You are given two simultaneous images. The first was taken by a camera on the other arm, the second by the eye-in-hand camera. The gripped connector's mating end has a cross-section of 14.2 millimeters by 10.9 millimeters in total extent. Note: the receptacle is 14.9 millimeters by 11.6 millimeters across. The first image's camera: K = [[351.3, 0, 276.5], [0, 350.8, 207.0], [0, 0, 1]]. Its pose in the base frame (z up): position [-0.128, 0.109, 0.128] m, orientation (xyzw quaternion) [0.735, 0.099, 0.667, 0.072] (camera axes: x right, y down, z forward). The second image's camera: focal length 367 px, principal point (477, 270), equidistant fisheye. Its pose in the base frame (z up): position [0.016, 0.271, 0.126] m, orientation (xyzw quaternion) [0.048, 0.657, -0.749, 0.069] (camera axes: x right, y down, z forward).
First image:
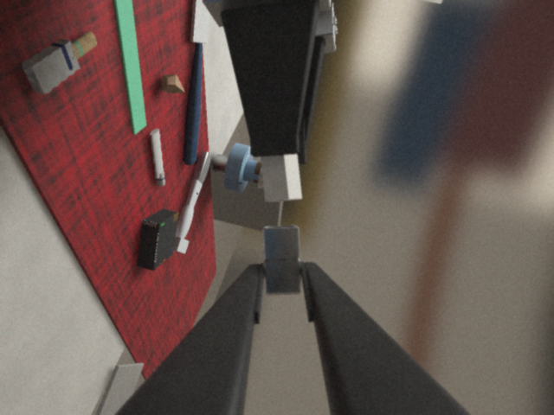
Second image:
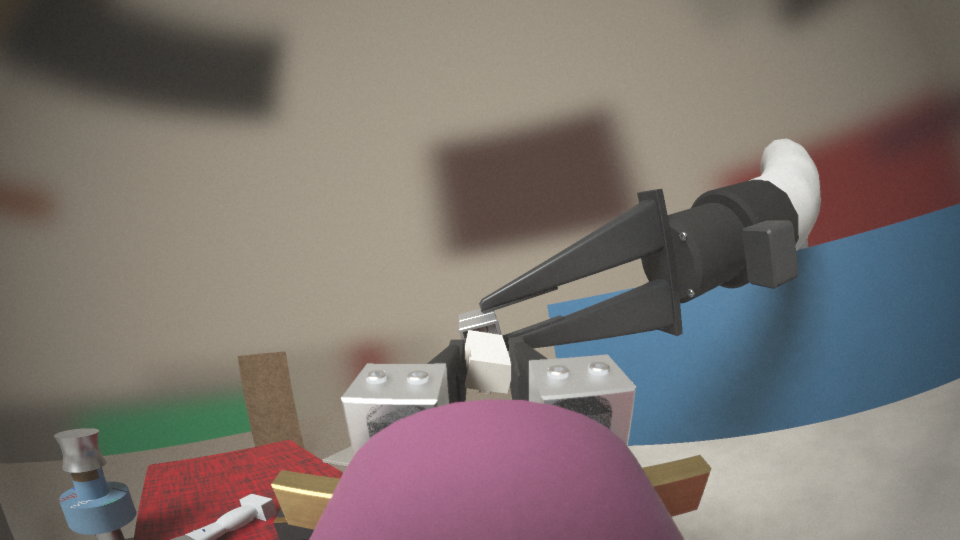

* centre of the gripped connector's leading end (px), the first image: (284, 200)
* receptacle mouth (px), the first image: (280, 226)
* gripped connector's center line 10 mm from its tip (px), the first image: (281, 177)
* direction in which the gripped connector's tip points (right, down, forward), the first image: [0.11, 0.99, -0.01]
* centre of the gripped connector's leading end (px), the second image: (482, 344)
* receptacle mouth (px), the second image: (482, 339)
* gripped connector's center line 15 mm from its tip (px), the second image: (485, 360)
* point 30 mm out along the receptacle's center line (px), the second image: (487, 365)
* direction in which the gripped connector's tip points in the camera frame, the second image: [-0.07, -0.21, 0.98]
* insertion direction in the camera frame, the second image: [-0.05, -0.14, 0.99]
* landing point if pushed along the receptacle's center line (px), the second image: (481, 336)
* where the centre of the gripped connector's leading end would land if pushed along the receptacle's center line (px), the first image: (285, 226)
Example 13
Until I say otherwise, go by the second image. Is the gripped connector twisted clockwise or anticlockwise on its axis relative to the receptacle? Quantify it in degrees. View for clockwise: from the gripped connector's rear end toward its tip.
25° clockwise
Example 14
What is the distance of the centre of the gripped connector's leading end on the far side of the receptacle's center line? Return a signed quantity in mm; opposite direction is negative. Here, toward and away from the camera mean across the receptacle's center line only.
-2
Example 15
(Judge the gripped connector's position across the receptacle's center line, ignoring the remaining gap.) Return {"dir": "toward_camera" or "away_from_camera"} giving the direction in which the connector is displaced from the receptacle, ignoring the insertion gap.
{"dir": "toward_camera"}
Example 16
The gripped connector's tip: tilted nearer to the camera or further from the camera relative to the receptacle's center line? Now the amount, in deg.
4° nearer
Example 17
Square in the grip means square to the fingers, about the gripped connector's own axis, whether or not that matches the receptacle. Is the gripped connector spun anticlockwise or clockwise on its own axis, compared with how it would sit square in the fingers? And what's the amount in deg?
14° clockwise
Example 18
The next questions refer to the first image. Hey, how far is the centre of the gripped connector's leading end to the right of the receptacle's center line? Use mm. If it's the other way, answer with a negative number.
2
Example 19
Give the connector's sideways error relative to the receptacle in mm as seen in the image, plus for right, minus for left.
+2 mm
